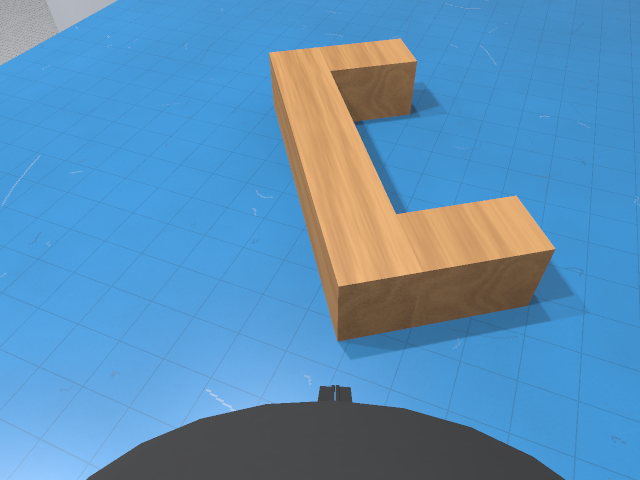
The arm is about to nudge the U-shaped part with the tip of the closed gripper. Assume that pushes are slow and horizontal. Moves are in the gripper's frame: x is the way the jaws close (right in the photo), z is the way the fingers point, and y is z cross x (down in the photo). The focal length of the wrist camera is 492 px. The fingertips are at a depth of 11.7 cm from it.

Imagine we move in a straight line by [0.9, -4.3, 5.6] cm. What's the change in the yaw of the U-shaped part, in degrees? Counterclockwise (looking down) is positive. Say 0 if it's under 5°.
0
